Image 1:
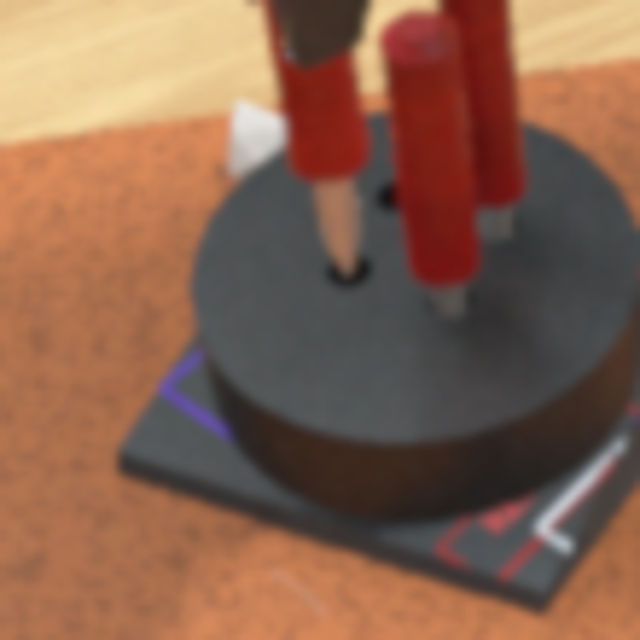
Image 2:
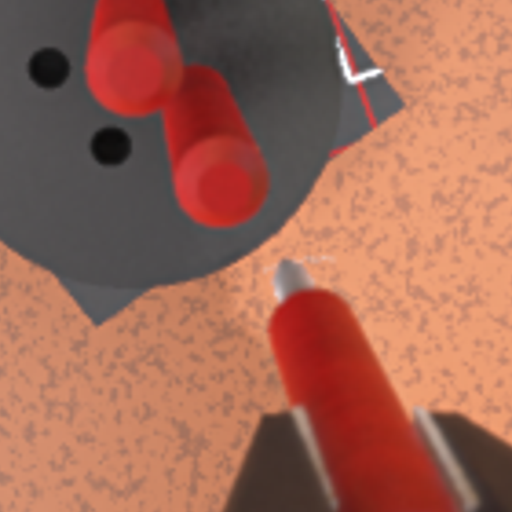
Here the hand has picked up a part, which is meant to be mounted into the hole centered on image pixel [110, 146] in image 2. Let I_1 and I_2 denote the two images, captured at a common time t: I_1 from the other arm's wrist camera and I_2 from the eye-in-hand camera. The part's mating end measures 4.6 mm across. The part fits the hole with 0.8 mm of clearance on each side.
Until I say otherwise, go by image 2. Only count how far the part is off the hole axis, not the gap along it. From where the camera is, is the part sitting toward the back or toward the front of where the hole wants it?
back
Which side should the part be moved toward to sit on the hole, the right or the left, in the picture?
left
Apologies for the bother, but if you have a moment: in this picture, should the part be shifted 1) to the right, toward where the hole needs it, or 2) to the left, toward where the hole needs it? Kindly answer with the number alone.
2
